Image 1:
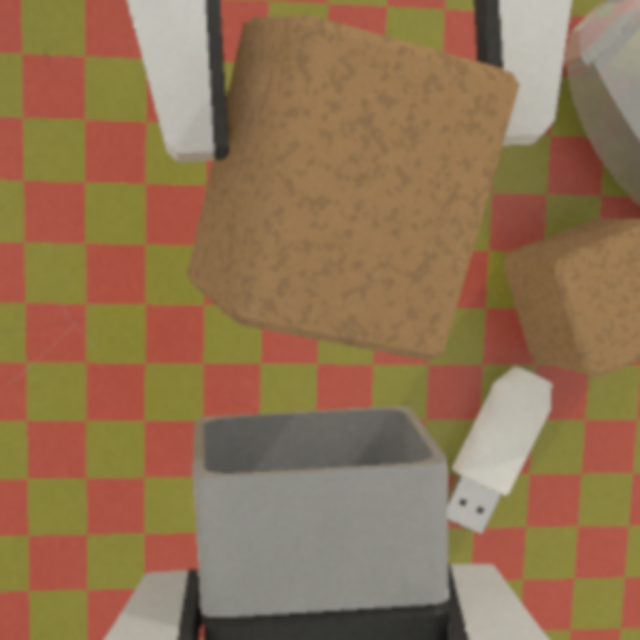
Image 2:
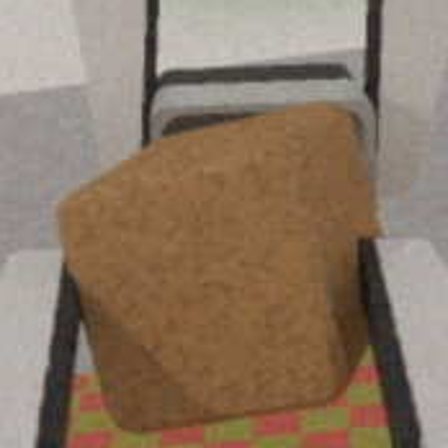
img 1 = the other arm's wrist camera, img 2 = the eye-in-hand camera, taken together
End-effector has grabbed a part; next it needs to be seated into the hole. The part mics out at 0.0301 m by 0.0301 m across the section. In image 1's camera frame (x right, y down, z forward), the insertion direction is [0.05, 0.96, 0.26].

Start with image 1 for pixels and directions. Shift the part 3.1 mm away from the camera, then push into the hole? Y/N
No. Swing the part's tail end 16° left, pivoting on its leading end. Roll it 13° clockwise, as seen from its tail end. Then make that move, and slide it straight in.
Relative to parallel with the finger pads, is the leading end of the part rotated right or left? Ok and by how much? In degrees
16° left
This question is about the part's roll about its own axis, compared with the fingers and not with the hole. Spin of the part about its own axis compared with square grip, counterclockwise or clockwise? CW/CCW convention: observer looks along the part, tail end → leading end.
counterclockwise
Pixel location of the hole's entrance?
(311, 438)
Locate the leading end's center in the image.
(307, 320)
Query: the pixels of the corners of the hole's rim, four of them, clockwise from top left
(202, 419), (401, 407), (438, 461), (202, 475)
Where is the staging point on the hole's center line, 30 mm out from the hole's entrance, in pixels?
(302, 225)
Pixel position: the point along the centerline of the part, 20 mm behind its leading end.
(344, 174)
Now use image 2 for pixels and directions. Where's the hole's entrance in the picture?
(265, 213)
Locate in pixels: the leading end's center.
(271, 222)
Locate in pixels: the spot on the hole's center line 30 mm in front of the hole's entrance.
(276, 270)
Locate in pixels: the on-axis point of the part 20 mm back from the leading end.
(233, 261)
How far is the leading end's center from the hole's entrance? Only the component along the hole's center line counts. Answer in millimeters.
17.5 mm
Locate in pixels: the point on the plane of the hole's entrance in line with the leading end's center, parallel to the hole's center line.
(265, 192)
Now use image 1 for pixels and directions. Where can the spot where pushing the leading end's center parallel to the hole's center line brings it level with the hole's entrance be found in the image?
(312, 444)
